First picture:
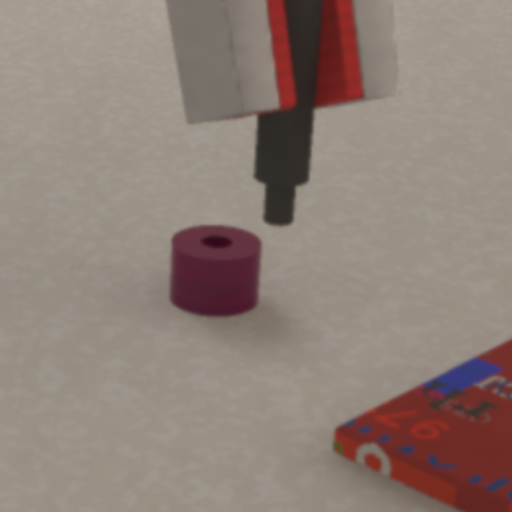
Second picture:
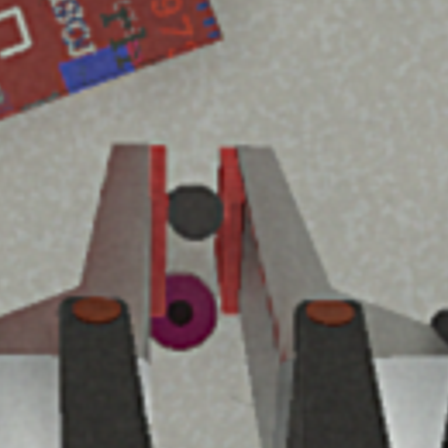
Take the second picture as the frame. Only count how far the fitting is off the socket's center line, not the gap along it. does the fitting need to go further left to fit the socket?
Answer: yes
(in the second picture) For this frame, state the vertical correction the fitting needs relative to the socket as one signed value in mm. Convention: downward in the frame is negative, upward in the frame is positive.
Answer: -18.3 mm
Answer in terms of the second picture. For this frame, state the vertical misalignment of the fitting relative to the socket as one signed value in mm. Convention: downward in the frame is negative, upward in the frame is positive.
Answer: +18.3 mm
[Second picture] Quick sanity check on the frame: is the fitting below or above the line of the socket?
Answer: Above
